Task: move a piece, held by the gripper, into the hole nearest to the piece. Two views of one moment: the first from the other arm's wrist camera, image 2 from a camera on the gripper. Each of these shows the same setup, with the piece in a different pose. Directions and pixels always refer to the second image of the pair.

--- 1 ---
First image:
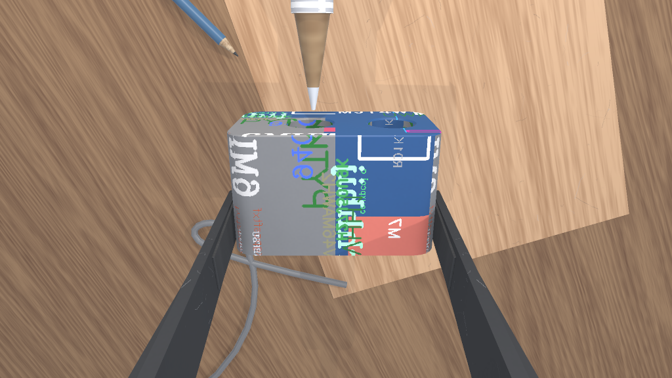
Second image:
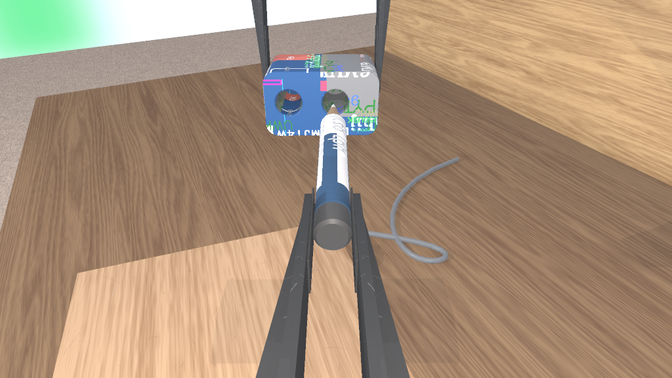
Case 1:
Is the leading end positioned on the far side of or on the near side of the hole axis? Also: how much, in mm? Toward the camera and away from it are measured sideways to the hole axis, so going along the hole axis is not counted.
0.0 mm

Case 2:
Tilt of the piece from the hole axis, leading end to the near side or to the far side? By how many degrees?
Near side, 0.2°

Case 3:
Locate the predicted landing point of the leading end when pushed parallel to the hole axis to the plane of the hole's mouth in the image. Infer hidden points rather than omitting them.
(333, 102)

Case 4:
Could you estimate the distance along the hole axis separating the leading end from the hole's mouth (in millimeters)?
3.8 mm

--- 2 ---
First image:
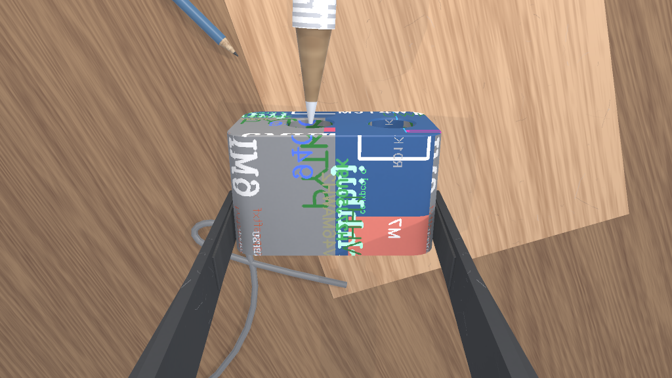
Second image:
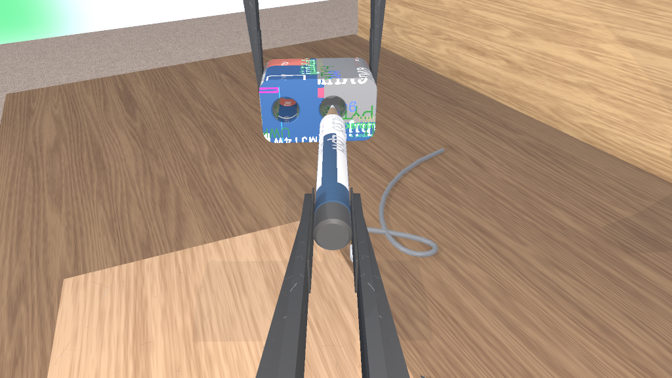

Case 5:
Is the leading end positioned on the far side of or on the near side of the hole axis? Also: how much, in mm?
Near side, 1.9 mm

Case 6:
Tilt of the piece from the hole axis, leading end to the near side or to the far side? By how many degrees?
Far side, 2.2°

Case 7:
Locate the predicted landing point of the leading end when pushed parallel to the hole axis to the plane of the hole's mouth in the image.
(332, 105)

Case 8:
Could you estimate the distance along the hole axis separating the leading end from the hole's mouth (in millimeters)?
0.2 mm
